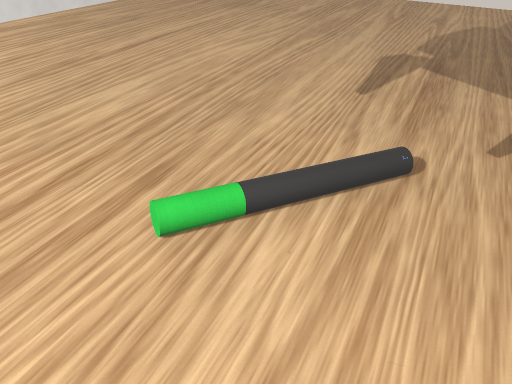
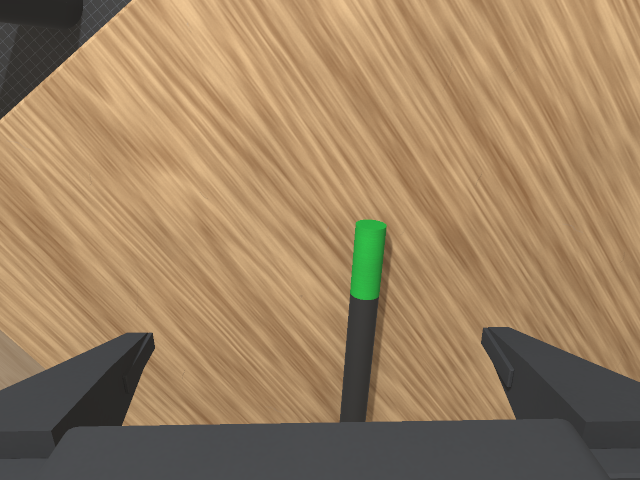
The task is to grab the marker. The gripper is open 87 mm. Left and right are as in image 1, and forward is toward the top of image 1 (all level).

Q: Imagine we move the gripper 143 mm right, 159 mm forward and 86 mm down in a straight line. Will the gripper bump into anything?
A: No
